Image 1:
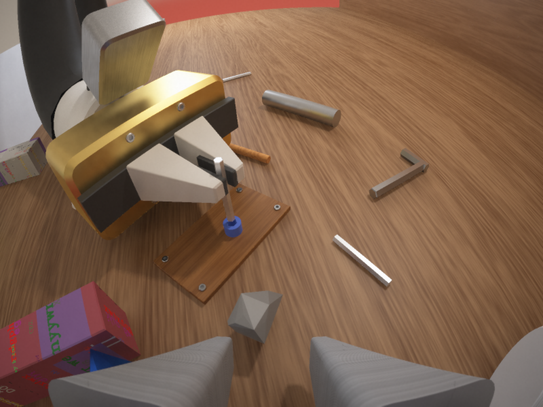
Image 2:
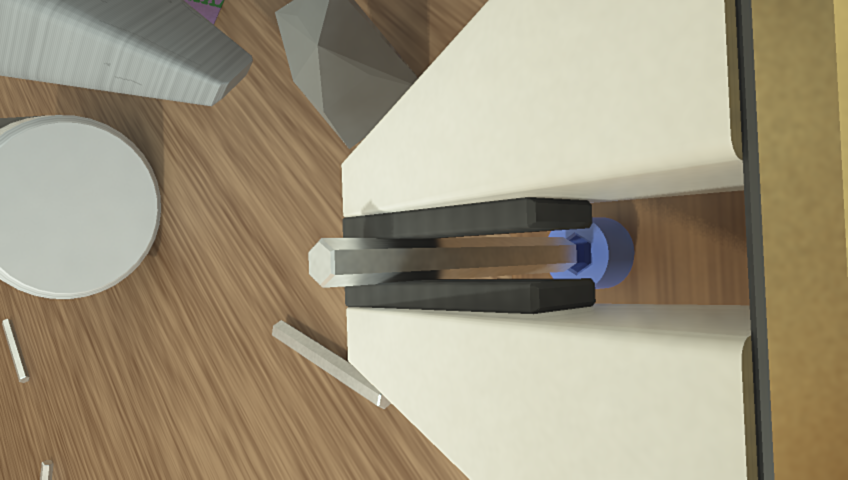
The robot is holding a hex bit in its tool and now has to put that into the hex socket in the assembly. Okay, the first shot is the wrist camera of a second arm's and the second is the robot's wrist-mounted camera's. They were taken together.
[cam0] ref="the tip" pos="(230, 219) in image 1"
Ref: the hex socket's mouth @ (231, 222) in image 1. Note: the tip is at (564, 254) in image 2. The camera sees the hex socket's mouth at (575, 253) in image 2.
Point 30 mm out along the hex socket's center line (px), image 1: (222, 179)
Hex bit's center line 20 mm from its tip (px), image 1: (224, 191)
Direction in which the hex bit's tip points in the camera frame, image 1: [0.05, 0.71, 0.71]
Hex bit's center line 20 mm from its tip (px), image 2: (459, 258)
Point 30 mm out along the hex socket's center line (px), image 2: (410, 259)
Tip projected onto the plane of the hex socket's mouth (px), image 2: (576, 253)
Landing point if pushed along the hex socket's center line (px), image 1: (231, 222)
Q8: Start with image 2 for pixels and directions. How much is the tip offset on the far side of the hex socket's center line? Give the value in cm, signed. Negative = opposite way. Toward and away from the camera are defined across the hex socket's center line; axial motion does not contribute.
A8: -0.01
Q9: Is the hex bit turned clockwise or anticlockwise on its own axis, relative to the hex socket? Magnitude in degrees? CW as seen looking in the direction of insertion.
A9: 0°
